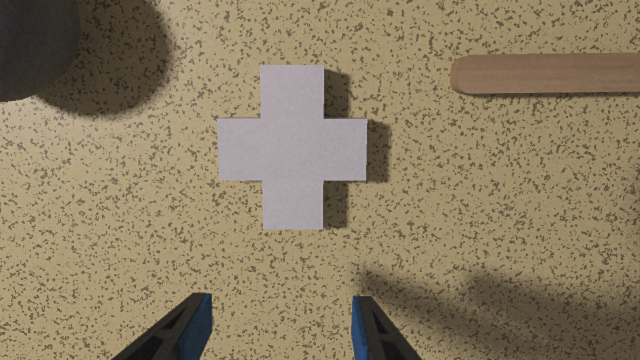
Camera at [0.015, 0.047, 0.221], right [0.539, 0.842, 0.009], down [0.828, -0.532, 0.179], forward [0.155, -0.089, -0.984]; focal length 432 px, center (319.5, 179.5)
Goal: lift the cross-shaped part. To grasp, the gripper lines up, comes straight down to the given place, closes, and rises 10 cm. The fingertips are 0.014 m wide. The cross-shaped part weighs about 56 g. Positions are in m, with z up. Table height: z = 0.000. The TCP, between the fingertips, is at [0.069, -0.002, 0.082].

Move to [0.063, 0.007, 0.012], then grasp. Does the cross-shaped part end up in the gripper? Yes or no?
Yes

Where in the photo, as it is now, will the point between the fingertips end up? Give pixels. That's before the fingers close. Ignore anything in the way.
[301, 226]

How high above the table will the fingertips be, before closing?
0.012 m

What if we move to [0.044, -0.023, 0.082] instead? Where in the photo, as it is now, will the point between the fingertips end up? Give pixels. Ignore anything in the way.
[189, 285]
